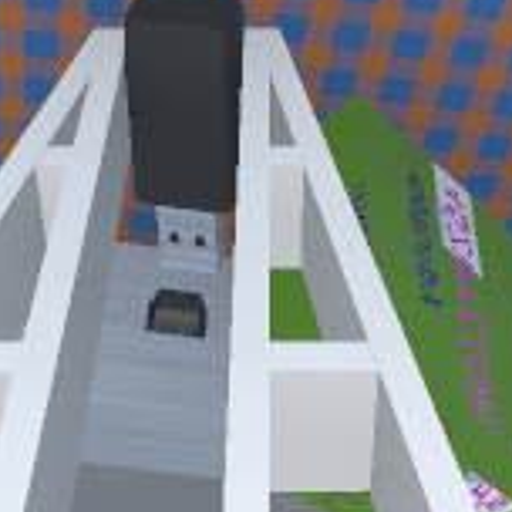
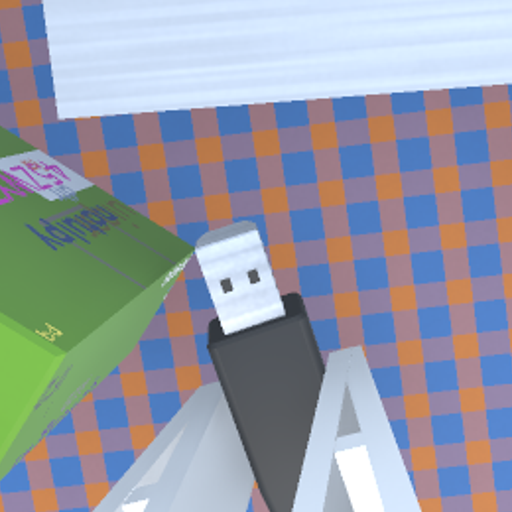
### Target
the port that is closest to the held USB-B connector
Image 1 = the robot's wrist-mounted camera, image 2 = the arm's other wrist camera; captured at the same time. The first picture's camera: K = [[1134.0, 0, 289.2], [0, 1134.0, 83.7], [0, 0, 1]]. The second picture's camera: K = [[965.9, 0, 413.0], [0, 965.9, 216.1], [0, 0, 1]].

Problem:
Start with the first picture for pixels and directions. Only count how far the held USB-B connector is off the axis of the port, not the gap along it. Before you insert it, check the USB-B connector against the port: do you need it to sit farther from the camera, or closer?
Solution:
Farther

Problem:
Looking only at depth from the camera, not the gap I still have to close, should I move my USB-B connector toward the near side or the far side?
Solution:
Toward the far side.

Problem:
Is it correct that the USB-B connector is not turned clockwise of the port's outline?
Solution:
No

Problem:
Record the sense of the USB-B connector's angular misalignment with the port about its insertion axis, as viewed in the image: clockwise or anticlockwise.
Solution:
clockwise

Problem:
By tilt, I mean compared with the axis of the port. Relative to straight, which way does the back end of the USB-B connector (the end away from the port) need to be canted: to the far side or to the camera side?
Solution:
Camera side

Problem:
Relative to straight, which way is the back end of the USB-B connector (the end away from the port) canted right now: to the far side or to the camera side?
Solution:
Far side
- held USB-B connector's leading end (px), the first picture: [196, 253]
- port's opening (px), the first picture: [177, 312]
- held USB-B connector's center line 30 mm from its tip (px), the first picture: [187, 72]
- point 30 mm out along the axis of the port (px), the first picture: [208, 173]
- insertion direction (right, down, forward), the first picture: [-0.20, 0.75, 0.63]
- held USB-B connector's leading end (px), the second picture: [225, 232]
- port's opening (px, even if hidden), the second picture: [219, 102]
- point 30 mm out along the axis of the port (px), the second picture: [244, 329]
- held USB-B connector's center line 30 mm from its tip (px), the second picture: [295, 435]
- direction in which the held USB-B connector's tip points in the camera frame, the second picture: [-0.27, -0.93, -0.27]
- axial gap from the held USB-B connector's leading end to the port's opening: 16.4 mm
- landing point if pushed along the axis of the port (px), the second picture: [211, 103]
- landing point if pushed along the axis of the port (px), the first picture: [179, 326]

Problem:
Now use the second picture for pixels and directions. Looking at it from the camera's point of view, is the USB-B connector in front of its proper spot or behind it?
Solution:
front

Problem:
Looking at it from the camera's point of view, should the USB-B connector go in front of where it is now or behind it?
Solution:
behind

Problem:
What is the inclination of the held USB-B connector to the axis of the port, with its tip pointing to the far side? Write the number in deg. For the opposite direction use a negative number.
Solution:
-5

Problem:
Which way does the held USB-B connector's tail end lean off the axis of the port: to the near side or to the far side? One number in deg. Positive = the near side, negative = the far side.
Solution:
-5
